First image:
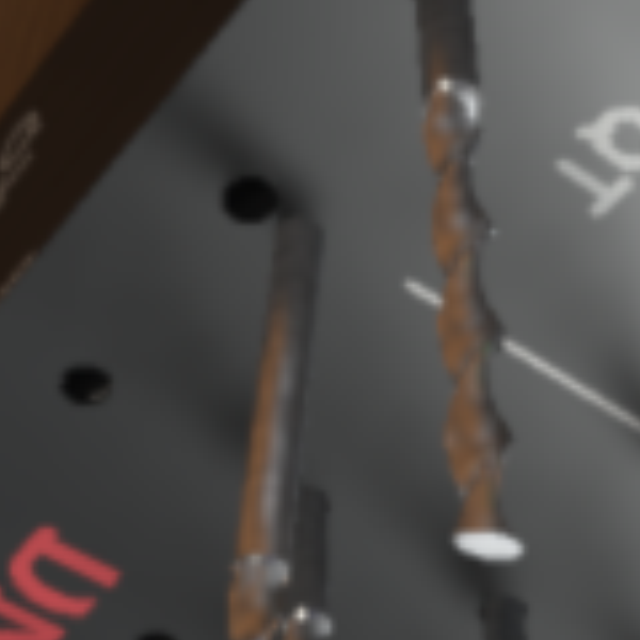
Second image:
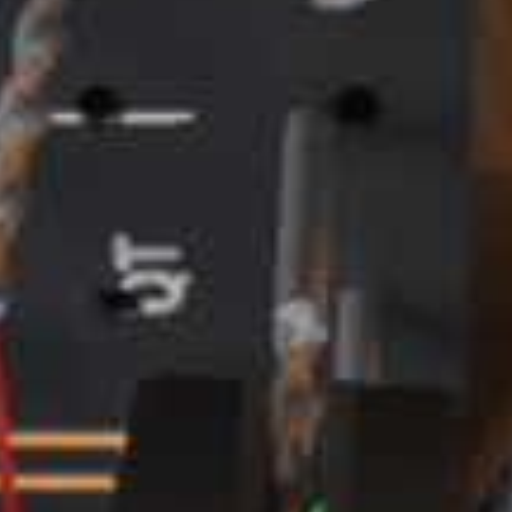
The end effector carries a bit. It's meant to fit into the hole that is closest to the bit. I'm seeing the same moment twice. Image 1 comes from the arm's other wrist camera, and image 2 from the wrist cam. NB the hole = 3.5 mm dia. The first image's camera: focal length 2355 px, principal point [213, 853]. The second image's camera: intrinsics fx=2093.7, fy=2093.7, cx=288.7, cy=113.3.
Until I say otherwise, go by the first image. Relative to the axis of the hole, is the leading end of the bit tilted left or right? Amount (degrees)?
right, 5°

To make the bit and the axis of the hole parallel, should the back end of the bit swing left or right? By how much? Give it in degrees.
right, 5°

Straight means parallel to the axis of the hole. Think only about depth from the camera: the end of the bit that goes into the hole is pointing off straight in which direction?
Toward the camera

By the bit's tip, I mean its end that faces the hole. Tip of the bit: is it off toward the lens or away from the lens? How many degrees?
Toward the lens, 6°

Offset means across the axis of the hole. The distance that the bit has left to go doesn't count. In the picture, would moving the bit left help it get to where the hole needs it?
Yes

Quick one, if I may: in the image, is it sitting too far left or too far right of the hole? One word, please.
right

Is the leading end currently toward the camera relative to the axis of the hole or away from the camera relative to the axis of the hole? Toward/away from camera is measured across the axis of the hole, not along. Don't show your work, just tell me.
away

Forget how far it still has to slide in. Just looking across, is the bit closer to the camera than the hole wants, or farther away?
farther away
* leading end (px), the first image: [301, 232]
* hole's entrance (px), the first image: [249, 200]
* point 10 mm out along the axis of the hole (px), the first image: [248, 308]
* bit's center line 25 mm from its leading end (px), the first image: [262, 559]
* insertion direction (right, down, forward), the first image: [0.01, -0.79, 0.61]
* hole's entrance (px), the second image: [357, 106]
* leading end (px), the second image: [308, 124]
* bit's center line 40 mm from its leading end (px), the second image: [295, 469]
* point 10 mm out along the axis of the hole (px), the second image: [356, 192]
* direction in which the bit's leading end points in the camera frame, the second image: [0.03, -0.44, 0.90]
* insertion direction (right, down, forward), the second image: [0.03, -0.57, 0.82]
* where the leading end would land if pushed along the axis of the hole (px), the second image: [309, 114]
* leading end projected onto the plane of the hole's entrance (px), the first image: [301, 219]
